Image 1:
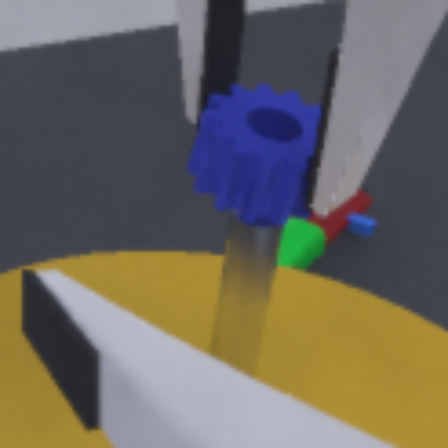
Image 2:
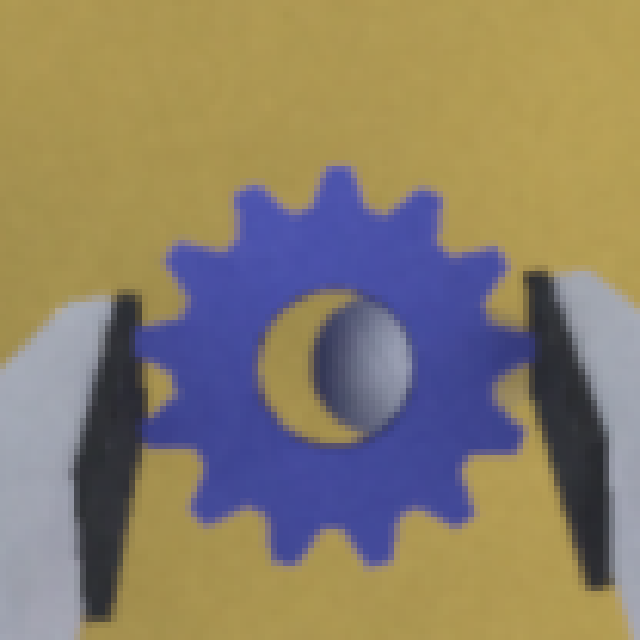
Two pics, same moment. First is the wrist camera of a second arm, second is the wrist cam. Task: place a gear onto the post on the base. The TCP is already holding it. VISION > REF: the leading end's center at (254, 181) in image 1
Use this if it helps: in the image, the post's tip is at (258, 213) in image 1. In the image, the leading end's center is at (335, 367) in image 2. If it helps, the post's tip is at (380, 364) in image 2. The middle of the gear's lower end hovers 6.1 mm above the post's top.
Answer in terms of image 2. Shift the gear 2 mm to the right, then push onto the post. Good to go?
No. Swing the gear's tail end 10° to the left, pivoting on its leading end. Then make that move, and guide it straight on.
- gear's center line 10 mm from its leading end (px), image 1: (269, 139)
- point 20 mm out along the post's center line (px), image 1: (274, 121)
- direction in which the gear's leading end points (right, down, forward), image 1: [-0.11, 0.75, 0.65]
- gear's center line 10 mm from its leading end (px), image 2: (335, 367)
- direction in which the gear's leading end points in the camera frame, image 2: [-0.07, 0.05, 1.00]
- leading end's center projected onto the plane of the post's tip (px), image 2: (350, 366)
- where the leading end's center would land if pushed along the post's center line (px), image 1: (250, 208)

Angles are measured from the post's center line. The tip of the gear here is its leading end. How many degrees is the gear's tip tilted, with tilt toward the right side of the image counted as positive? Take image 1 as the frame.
-8°
